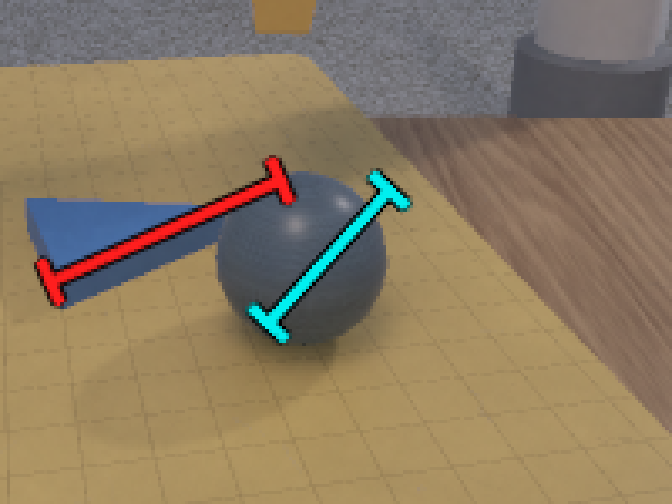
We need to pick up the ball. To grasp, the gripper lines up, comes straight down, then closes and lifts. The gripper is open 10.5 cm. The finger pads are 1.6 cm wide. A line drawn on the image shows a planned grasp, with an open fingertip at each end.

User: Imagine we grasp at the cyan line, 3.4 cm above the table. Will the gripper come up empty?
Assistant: No
